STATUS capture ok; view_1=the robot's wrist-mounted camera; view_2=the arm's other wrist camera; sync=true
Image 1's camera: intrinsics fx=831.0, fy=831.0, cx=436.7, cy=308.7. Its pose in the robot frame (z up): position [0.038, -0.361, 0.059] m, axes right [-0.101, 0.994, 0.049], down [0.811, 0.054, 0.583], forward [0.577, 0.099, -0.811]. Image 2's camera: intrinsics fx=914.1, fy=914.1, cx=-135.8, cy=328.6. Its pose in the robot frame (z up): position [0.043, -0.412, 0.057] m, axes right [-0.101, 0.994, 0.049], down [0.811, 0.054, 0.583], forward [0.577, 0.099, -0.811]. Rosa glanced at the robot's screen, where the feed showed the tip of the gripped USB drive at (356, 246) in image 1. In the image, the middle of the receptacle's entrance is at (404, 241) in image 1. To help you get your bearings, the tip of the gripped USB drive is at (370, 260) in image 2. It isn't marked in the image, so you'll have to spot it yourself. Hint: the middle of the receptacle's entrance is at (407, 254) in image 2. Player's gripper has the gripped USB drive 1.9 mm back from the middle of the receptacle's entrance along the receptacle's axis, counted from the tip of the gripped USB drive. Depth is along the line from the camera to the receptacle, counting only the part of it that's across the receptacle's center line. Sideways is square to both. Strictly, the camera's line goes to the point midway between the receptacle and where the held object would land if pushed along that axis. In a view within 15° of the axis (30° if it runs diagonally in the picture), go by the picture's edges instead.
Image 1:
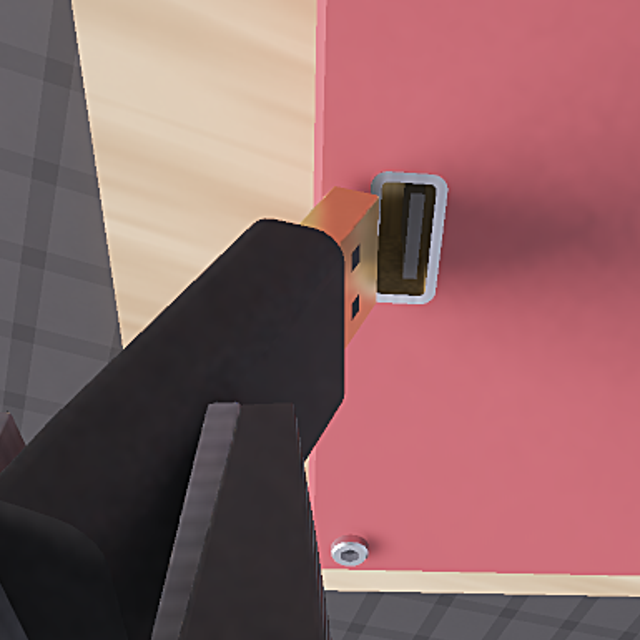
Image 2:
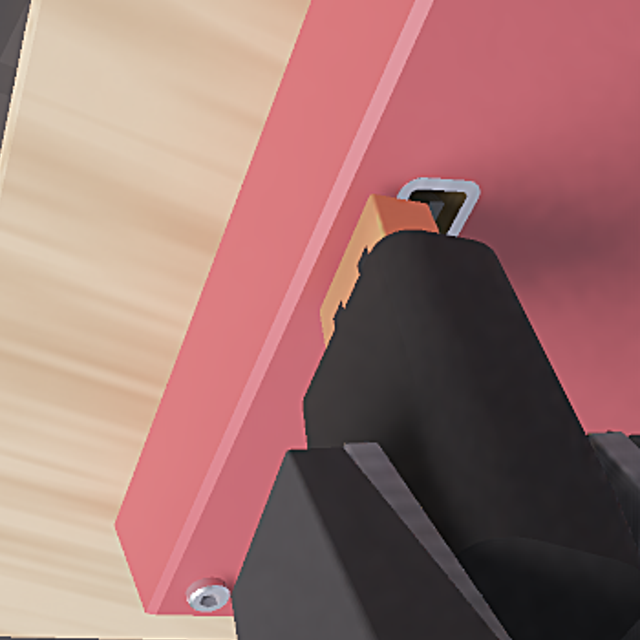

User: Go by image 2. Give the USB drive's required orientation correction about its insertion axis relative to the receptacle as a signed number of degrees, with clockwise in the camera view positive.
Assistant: 2°
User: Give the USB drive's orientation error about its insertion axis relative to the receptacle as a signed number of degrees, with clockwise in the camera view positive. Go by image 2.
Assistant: -2°
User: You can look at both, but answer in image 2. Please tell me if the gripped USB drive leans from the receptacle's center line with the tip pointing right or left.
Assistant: right
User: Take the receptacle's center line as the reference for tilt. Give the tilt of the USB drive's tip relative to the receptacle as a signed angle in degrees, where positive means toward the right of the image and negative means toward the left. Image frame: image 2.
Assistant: +12°
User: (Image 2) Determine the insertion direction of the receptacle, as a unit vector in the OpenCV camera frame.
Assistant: [-0.05, -0.58, 0.81]
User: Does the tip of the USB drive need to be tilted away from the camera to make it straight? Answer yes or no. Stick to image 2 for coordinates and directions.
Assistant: no
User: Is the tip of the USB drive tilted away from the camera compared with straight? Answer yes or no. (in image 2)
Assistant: yes
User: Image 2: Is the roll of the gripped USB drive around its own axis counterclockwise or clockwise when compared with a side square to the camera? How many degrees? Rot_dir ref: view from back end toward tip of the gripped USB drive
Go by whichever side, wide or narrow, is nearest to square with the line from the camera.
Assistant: 32° clockwise
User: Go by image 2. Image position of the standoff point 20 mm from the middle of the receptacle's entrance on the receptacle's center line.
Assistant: (559, 401)
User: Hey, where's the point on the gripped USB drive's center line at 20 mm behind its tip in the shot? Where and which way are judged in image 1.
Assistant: (255, 375)
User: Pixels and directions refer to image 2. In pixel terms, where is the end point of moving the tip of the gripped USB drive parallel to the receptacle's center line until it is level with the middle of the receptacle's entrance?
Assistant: (359, 248)
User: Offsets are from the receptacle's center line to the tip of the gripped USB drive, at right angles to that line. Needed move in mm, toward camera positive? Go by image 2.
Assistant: -4.0 mm
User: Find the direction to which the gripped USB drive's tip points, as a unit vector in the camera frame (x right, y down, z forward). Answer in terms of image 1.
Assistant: [0.30, -0.54, 0.78]
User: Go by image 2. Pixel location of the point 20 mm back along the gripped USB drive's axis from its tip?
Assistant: (409, 401)
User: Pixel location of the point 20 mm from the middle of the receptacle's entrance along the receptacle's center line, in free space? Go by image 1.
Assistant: (409, 375)
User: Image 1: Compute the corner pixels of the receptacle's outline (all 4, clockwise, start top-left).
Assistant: (382, 180), (437, 184), (424, 296), (374, 293)
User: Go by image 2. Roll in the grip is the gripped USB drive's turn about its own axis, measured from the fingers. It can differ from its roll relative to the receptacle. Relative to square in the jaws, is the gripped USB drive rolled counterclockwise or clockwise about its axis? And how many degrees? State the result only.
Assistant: 5° clockwise
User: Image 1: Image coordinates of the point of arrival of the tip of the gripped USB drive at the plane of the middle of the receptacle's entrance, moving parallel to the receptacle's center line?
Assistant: (356, 235)
